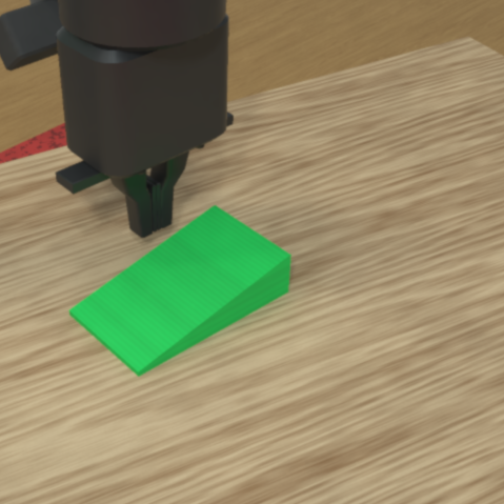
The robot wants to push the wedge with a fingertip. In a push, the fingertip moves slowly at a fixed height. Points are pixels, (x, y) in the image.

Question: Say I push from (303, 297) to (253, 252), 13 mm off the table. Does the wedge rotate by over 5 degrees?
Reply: Yes.
